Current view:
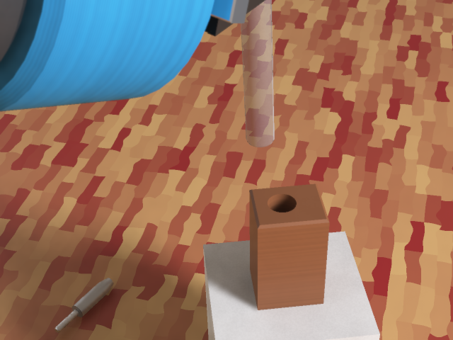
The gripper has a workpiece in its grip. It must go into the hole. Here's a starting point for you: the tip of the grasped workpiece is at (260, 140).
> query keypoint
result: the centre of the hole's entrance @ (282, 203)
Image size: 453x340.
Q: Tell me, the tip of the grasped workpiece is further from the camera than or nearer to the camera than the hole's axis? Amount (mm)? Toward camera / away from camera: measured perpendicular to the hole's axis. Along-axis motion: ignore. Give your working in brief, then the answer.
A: Lower end at (260, 140), hole at (282, 203)
Gap along the axis ≈ 27.6 mm
Pushed straight in, it lands at (260, 193)
Its miss has a component of 9.0 px further from the camera
Scale that way ≈ 1.54 px/mm
Offset = 9.0 / 1.54 = 5.8 mm
Final answer: Further, 5.8 mm
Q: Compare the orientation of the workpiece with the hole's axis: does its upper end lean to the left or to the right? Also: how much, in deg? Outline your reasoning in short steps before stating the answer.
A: Lower end at (260, 140)
50 mm back along its center line: (256, 25)
If it were straight, that would be at (260, 26)
The difference has a component of 4.2 px to the left
At about 2.78 px/mm, that's 4.2 / 2.78 = 1.5 mm
Its upper end leans asin(1.5 / 50) = 2° that way, so its lower end points to the right
Final answer: Left, 2°
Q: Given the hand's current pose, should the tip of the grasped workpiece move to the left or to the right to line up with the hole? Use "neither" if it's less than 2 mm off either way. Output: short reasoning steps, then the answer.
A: Lower end at (260, 140), hole at (282, 203)
Gap along the axis ≈ 27.6 mm
Pushed straight in, it lands at (260, 193)
Its miss has a component of 22.0 px to the left
Scale that way ≈ 2.41 px/mm
Offset = 22.0 / 2.41 = 9.1 mm
Final answer: Right
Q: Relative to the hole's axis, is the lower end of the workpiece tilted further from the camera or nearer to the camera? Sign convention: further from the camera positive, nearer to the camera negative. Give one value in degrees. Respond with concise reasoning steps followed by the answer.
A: If it were straight, the workpiece would be seen about 54° from end-on
It's seen about 56° from end-on
Its upper end leans 56 - 54 = 2° further from the camera, so its lower end points nearer to the camera
Final answer: -2
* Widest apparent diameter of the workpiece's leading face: 25 px
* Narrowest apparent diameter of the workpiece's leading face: 14 px
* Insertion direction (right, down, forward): [0.02, 0.79, 0.61]
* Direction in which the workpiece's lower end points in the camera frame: [0.05, 0.81, 0.58]
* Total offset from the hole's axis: 10.8 mm
